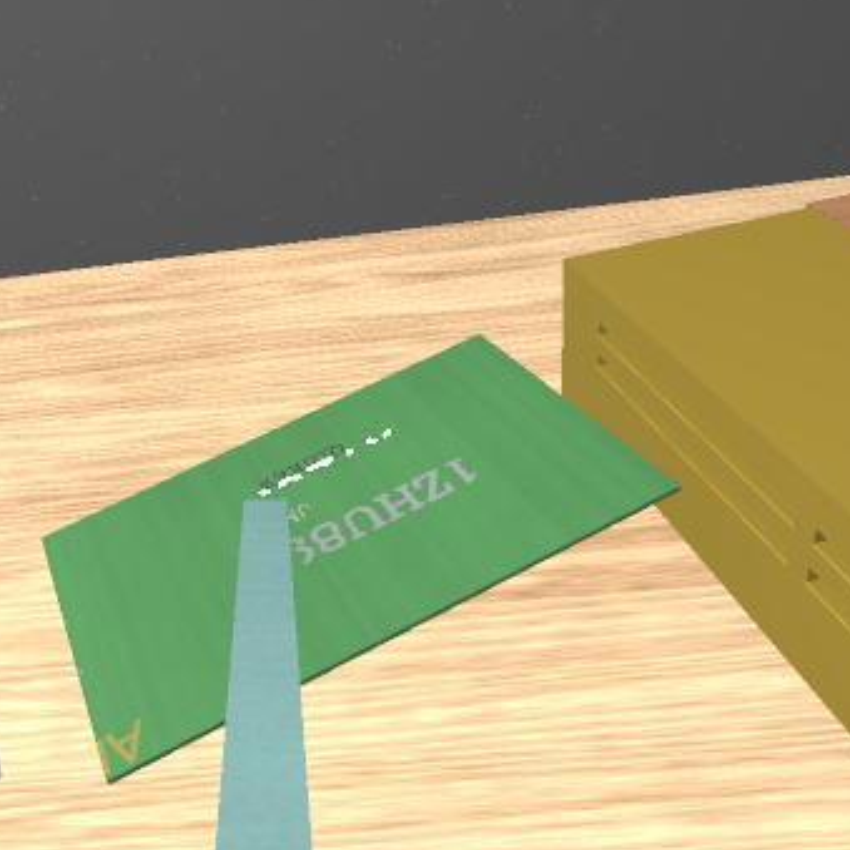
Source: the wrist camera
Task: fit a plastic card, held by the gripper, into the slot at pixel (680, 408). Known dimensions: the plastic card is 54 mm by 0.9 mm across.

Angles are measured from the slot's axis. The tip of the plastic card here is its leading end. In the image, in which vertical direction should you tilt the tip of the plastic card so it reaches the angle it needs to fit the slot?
Down
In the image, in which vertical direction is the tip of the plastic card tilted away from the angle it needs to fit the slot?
Up
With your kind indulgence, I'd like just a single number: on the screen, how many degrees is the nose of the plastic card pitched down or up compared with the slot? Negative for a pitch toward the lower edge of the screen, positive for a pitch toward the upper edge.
+13°
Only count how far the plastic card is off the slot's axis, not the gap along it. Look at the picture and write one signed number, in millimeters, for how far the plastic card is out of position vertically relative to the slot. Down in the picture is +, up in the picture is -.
-5.0 mm
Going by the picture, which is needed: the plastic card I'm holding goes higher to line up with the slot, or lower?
lower
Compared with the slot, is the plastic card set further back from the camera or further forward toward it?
Further back
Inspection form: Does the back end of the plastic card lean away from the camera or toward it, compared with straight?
The back end leans 3° toward the camera.
